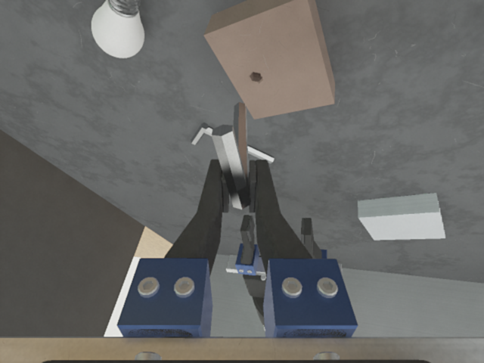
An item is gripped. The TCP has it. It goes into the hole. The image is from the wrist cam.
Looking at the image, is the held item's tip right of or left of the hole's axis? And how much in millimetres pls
left, 5 mm

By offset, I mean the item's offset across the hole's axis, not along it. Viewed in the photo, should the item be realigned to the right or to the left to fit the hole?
Right

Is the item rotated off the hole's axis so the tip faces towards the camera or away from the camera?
away

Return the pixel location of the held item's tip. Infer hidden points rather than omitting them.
(240, 107)

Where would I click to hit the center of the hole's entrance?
(255, 78)

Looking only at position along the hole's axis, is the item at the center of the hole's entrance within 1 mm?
no

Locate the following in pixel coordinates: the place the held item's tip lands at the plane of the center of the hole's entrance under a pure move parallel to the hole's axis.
(248, 76)

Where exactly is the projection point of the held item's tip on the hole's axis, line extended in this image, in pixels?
(248, 109)
